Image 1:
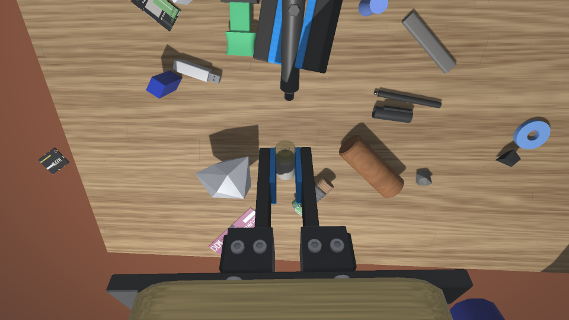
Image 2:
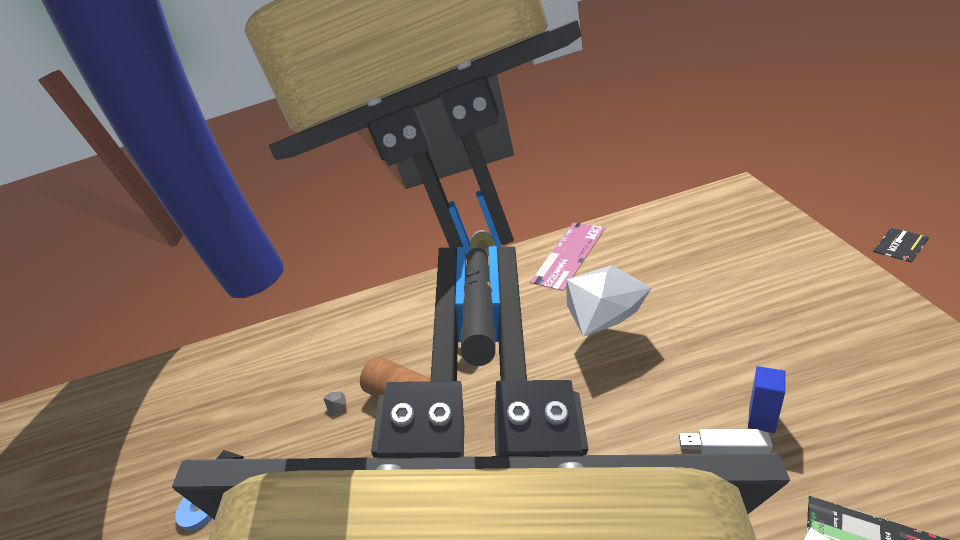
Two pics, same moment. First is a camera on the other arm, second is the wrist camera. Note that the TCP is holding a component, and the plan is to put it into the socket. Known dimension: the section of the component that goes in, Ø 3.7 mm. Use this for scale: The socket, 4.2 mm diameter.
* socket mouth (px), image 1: (285, 148)
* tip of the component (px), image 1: (289, 97)
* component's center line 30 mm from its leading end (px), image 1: (293, 16)
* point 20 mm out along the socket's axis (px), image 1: (284, 119)
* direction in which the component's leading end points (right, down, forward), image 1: [-0.02, 0.66, 0.75]
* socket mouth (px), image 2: (482, 245)
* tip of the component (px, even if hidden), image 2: (477, 254)
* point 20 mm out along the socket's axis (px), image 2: (482, 250)
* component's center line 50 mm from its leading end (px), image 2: (477, 307)
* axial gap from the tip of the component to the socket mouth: 32.6 mm
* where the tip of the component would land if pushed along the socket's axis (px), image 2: (477, 246)
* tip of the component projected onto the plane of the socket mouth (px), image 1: (289, 148)

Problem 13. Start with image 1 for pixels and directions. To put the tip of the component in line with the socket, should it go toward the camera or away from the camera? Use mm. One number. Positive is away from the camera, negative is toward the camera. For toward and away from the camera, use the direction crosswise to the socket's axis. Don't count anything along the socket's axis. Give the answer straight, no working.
0.3

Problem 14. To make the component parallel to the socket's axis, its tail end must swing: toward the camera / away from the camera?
toward

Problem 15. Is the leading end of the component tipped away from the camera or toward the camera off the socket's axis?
toward

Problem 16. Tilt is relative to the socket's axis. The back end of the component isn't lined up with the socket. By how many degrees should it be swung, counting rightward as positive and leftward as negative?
-2°

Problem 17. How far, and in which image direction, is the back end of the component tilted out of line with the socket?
2° to the right

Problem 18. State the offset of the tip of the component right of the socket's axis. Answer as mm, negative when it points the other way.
1.9

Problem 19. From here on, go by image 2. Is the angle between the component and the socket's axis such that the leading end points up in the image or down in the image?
up
